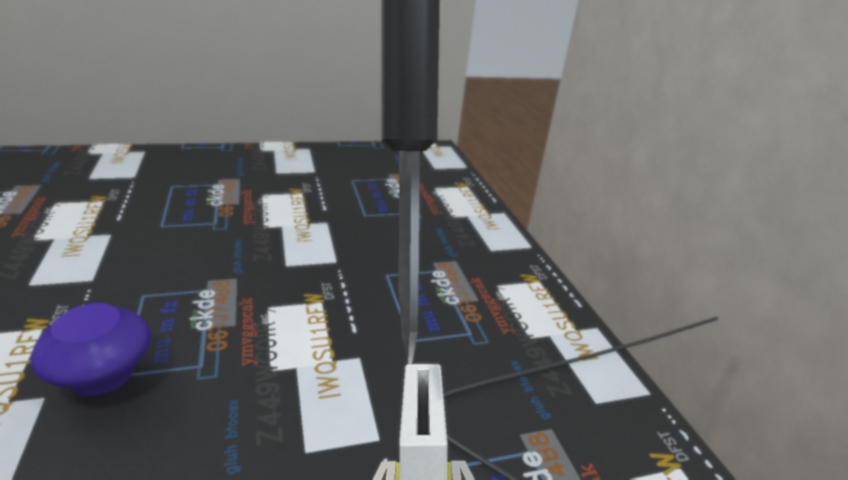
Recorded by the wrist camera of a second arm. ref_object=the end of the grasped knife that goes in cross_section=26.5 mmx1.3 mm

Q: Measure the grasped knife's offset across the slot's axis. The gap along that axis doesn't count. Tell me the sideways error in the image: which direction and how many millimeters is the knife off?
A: Left, 3.2 mm
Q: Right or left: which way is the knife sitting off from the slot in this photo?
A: left
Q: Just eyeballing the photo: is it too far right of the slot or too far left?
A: It's too far left.
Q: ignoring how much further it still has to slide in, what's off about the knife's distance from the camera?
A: it's too far
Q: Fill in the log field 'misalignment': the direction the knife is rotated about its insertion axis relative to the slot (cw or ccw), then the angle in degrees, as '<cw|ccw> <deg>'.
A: ccw 7
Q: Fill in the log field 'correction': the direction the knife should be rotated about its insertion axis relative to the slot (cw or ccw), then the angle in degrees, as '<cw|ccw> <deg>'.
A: cw 7
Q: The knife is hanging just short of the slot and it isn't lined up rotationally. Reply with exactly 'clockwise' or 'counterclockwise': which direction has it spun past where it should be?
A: counterclockwise
